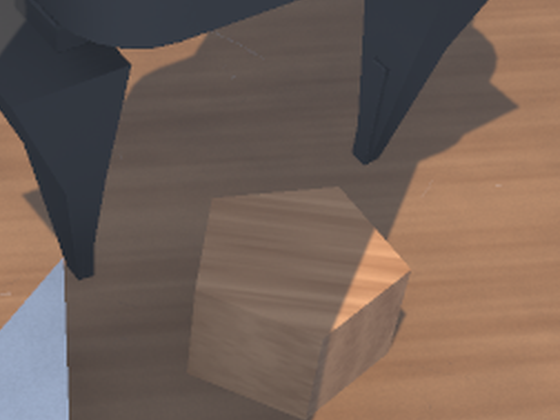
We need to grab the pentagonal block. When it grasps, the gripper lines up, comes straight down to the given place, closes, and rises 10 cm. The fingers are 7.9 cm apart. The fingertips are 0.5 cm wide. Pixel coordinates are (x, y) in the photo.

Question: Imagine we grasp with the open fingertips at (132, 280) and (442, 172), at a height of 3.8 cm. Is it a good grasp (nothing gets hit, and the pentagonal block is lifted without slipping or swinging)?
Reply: No.
